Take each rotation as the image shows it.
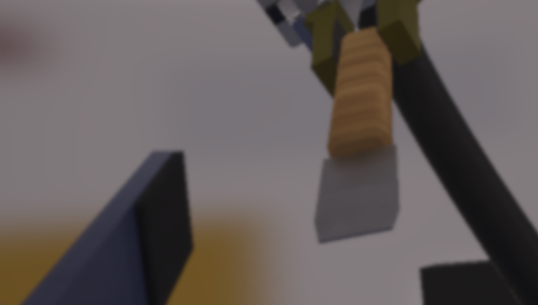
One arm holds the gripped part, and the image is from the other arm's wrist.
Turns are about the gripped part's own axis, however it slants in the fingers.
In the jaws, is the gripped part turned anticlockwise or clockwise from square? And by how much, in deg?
15.6° clockwise
